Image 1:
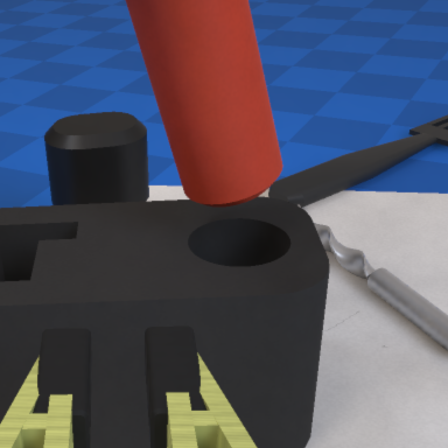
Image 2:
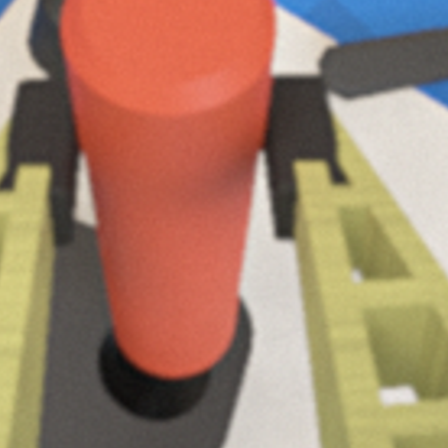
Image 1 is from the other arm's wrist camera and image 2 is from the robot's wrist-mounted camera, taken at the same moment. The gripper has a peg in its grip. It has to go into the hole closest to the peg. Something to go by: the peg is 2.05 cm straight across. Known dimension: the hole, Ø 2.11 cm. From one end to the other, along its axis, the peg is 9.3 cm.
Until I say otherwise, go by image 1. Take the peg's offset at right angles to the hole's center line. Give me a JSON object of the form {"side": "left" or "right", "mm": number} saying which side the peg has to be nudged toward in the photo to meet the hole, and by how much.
{"side": "right", "mm": 1.3}

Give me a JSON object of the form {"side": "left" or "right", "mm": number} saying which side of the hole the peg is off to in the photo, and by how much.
{"side": "left", "mm": 1.3}

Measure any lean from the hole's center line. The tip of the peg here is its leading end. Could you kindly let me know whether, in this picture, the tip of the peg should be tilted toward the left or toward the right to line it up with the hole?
The tip should be tilted toward the left.

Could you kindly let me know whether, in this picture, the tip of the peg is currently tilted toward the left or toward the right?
The tip is tilted toward the right.

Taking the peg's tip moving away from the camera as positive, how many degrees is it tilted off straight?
6°

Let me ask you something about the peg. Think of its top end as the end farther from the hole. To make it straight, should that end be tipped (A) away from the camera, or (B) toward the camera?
A

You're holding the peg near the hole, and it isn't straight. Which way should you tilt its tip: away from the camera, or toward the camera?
toward

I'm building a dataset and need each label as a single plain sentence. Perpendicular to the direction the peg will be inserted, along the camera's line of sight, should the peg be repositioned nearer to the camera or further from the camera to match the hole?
It should be repositioned nearer to the camera.
